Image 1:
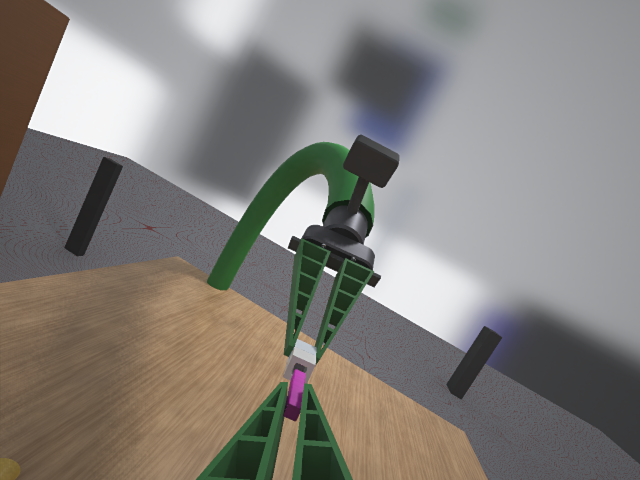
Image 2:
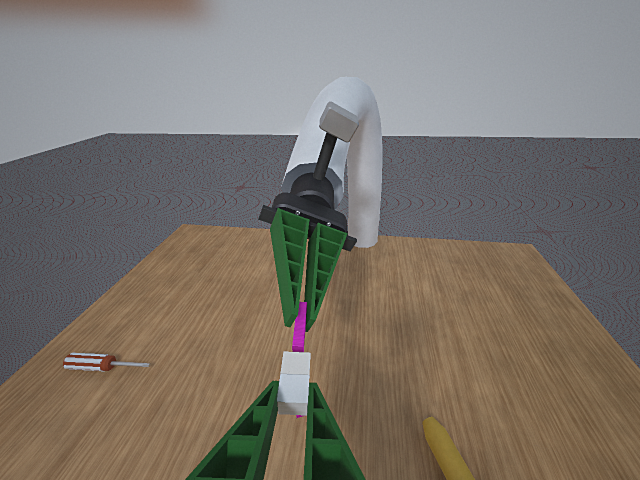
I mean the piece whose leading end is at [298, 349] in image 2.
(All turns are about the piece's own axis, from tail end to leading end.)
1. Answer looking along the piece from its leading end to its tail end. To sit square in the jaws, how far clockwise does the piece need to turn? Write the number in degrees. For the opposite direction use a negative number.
20
